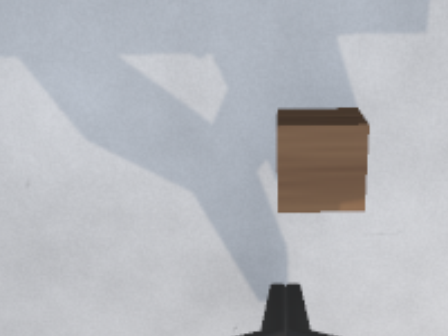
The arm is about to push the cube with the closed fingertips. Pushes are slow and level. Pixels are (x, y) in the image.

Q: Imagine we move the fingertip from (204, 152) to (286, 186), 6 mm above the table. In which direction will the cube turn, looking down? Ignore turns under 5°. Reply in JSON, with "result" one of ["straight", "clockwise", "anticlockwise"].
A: {"result": "anticlockwise"}

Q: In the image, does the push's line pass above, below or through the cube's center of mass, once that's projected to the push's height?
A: Below it
